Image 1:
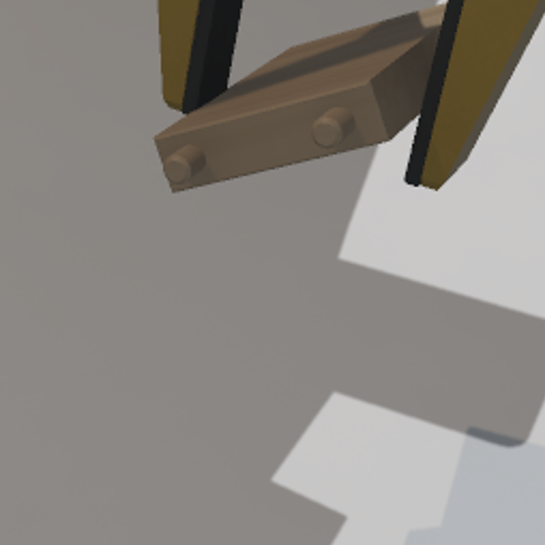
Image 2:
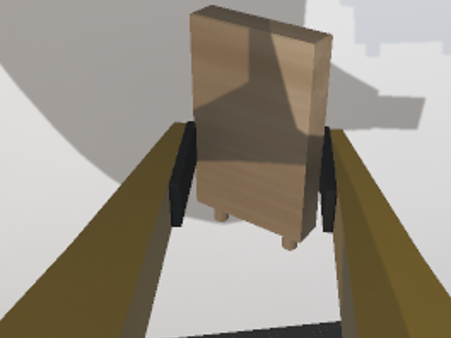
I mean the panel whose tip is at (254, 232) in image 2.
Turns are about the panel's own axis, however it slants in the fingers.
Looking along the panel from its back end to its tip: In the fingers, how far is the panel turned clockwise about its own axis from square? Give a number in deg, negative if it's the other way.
31
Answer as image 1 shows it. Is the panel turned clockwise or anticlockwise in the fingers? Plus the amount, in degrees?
anticlockwise, 31°
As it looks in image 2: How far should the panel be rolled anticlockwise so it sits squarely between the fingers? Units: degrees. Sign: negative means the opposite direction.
31
